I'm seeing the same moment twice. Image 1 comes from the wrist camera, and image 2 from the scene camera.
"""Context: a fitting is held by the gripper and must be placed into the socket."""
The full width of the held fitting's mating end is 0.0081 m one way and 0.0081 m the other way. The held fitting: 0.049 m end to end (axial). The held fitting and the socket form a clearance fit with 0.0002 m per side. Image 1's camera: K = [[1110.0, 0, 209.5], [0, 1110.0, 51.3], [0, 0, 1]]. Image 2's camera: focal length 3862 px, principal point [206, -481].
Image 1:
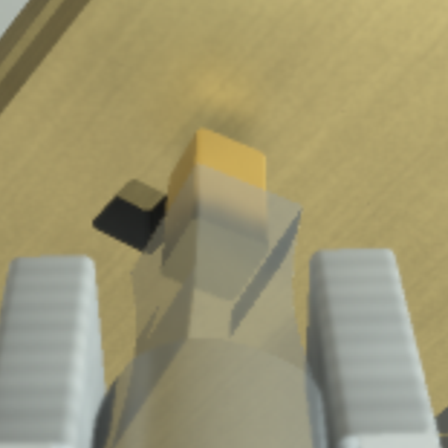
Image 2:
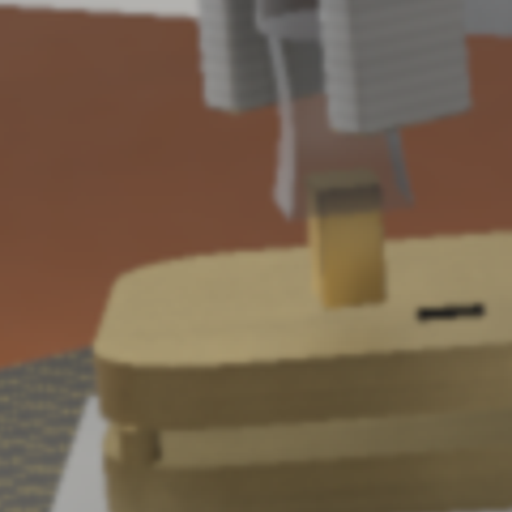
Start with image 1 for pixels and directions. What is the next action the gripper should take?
Tilt the fitting's rear end 5° right and 2° away from the camera, pivoting on its tip. Roll it 11° clockwise, as seen from its rear end. Move the fitting 8.7 mm left and 8.7 mm away from the camera. Then slide it straight in.

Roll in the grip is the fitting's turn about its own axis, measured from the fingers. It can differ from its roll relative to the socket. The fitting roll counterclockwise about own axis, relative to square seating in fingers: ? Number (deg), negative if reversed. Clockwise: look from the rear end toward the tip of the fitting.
-27
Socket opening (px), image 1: [141, 217]
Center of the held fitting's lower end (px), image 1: [216, 166]
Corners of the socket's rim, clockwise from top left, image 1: [131, 176], [194, 209], [150, 256], [88, 225]
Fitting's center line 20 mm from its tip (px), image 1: [212, 297]
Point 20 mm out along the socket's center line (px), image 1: [144, 354]
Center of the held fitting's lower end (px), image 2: [349, 298]
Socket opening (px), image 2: [450, 312]
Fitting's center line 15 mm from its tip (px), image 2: [342, 179]
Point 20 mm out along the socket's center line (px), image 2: [436, 149]
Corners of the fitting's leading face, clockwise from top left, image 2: [313, 293], [374, 286], [386, 303], [324, 310]
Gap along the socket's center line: 2.4 mm
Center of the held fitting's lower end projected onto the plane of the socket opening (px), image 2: [351, 317]
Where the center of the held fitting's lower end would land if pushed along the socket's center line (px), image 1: [215, 152]

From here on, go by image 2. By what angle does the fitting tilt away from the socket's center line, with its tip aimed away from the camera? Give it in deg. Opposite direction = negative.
5

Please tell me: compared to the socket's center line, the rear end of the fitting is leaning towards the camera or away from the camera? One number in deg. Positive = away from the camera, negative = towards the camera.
-5
